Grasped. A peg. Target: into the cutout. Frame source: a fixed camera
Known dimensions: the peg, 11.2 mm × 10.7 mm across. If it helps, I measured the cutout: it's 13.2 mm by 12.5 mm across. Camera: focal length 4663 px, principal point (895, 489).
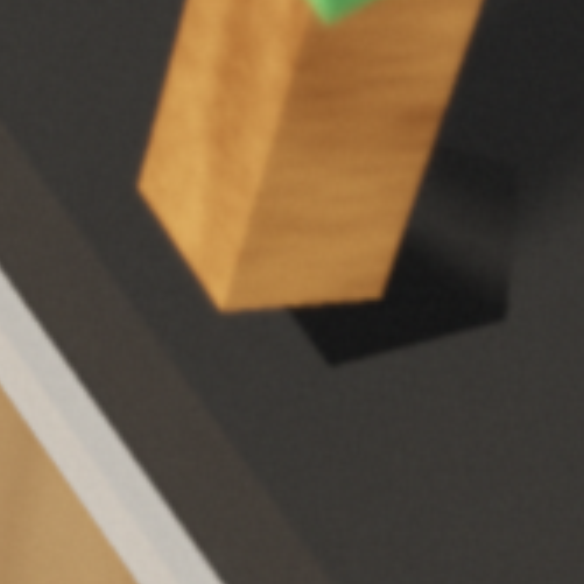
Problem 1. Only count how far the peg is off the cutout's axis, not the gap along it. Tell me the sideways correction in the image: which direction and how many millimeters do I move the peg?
Right, 5 mm
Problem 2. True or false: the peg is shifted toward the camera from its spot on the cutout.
True
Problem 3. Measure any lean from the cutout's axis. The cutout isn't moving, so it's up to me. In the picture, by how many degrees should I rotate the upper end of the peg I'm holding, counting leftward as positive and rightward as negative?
19°
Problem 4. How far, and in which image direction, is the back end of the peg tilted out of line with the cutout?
19° to the right
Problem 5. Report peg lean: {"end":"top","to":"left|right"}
{"end":"top","to":"right"}
